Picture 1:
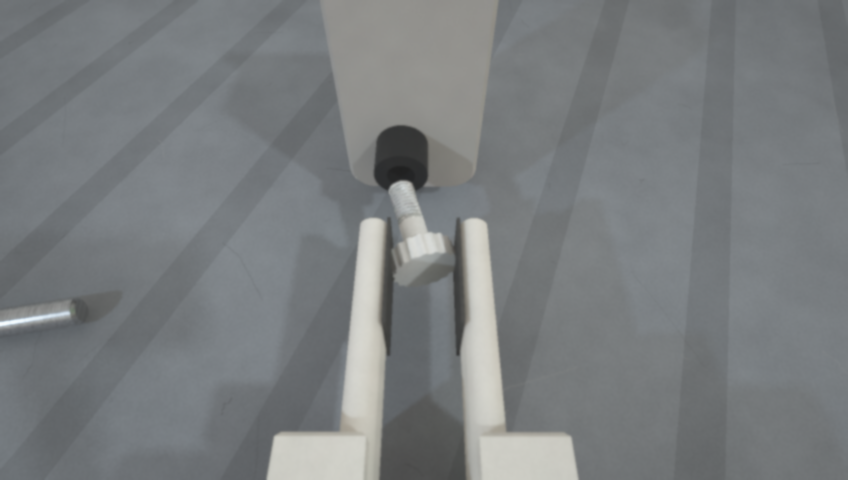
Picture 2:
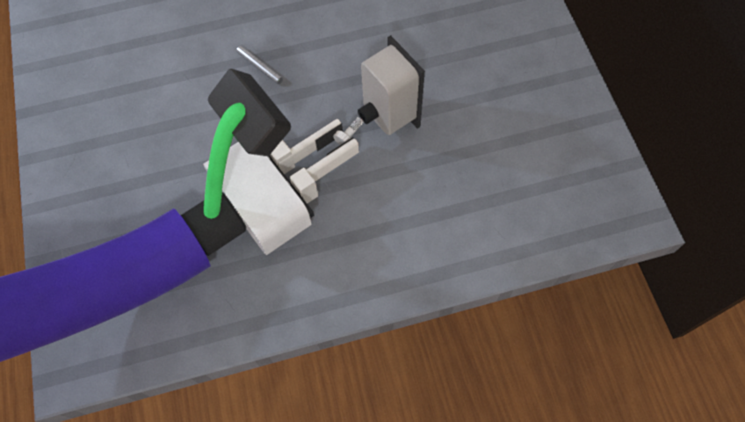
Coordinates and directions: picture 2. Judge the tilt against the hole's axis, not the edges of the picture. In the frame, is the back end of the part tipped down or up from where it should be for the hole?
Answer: down

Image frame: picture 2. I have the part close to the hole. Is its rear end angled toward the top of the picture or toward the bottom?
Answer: Bottom

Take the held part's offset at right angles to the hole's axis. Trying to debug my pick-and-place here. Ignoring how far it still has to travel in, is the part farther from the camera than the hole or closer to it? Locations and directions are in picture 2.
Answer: Farther

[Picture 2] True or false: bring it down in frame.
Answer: False

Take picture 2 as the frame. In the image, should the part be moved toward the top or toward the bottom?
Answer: Top

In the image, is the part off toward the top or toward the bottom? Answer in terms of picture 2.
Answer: Bottom

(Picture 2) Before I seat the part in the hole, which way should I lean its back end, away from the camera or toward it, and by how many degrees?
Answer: Away from the camera, by 5 degrees.

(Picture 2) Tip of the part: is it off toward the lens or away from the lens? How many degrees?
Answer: Away from the lens, 5°
